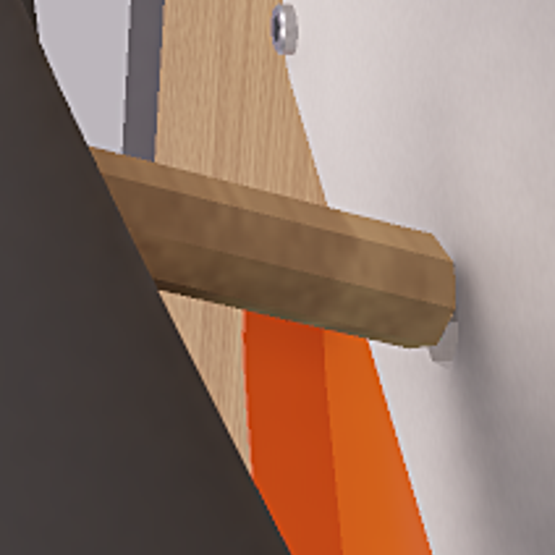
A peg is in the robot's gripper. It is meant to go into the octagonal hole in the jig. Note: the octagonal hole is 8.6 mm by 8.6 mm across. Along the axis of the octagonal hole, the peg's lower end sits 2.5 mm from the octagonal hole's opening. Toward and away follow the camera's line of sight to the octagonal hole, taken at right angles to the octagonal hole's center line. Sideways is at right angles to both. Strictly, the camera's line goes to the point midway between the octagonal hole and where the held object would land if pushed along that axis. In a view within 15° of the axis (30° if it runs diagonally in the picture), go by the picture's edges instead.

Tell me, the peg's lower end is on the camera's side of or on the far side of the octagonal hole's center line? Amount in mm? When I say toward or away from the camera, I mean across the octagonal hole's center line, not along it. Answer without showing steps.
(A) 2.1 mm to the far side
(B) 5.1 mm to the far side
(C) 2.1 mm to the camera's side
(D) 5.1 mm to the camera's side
D

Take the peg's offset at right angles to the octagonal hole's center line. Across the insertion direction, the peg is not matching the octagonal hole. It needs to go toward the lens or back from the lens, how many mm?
Back from the lens, 5.1 mm.

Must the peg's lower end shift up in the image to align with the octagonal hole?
no

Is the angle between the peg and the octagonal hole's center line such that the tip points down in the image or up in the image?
down

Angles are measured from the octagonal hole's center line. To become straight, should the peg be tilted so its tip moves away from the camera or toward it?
It should be tilted so its tip moves toward the camera.

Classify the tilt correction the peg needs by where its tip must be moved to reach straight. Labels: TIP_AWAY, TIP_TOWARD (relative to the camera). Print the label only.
TIP_TOWARD

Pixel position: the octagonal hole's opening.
(436, 304)

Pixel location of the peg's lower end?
(425, 292)

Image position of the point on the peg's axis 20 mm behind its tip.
(186, 233)

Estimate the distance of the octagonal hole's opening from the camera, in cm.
12.7 cm

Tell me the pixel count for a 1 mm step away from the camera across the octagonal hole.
4.4

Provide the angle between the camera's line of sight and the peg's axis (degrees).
54°

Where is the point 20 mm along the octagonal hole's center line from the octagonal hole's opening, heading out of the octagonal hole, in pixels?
(178, 300)

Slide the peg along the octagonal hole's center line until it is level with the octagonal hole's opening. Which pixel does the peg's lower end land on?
(458, 292)
